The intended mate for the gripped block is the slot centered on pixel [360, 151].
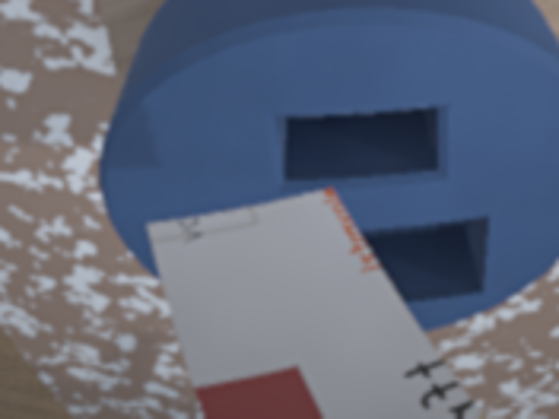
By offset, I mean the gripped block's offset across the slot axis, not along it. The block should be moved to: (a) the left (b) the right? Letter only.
b
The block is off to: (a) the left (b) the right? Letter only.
a
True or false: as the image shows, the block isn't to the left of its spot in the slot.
False
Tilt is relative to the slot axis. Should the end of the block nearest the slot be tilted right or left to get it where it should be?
right
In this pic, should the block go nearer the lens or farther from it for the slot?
Farther
